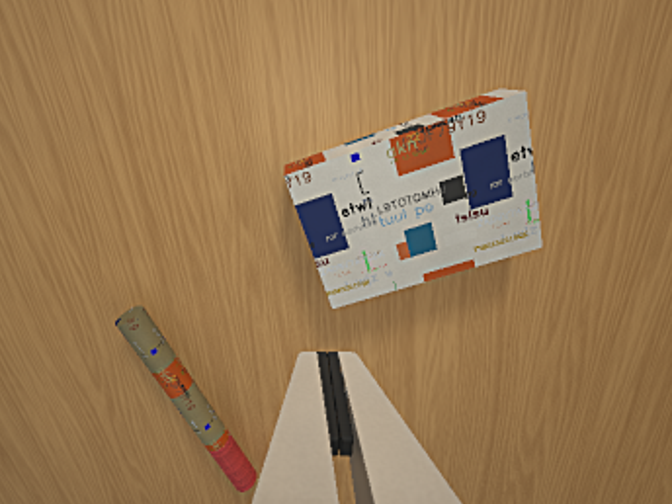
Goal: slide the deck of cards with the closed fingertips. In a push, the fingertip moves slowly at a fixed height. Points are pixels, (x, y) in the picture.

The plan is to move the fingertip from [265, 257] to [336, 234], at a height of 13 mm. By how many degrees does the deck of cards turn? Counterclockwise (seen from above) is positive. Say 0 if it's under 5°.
0
